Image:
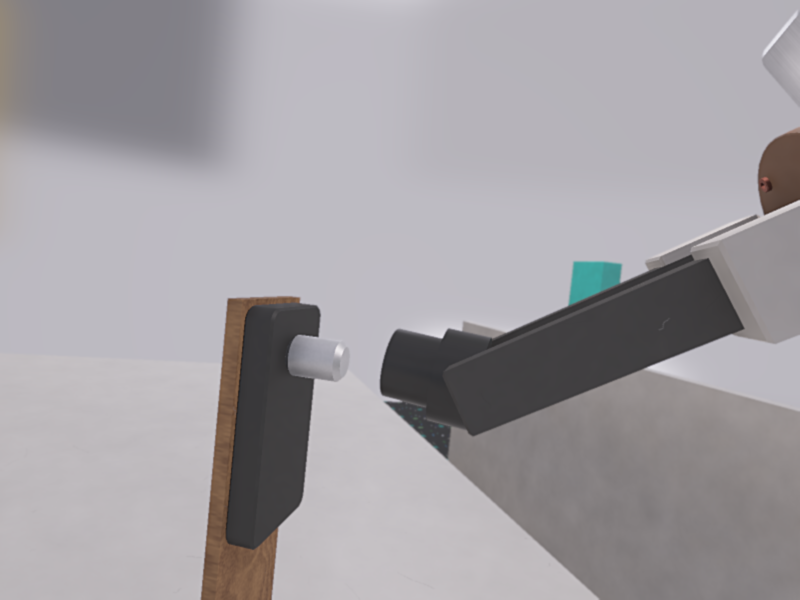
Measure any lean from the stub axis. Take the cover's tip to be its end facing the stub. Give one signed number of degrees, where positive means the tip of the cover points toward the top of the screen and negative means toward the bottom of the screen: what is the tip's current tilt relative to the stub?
6
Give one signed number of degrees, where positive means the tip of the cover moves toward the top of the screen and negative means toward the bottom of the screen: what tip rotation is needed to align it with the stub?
-6
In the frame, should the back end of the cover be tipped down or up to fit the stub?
up
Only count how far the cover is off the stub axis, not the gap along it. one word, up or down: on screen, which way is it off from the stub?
up
